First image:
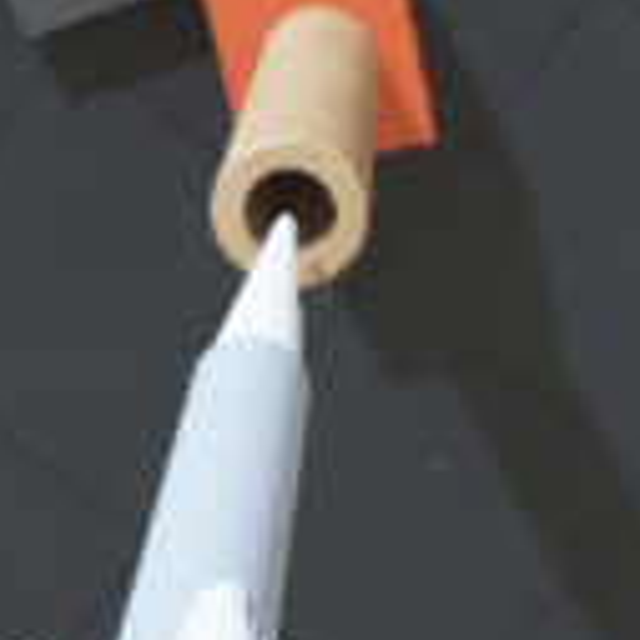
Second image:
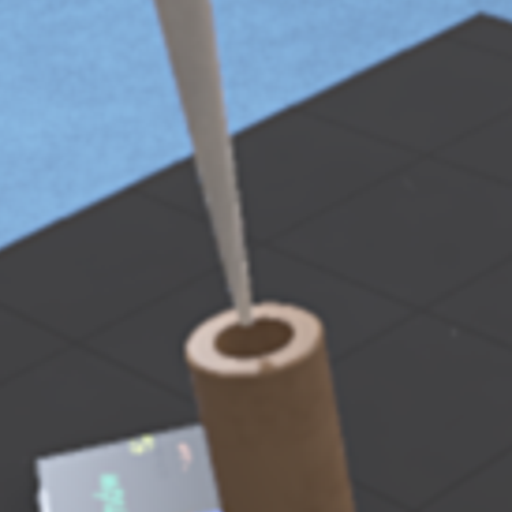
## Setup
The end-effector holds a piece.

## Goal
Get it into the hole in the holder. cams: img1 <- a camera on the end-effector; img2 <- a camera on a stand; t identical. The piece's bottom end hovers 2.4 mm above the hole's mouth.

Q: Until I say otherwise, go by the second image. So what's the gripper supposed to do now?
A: It's lined up and straight, so push it straight in.
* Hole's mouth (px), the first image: (290, 213)
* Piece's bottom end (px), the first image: (286, 225)
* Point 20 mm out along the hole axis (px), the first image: (279, 266)
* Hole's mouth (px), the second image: (253, 338)
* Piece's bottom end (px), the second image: (246, 321)
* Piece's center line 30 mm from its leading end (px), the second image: (192, 48)
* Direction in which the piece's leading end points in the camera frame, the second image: [0.10, 0.82, 0.57]
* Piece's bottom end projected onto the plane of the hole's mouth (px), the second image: (250, 340)
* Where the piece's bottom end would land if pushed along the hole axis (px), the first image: (287, 219)
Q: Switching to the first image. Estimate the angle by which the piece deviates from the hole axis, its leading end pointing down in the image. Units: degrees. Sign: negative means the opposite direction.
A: 0
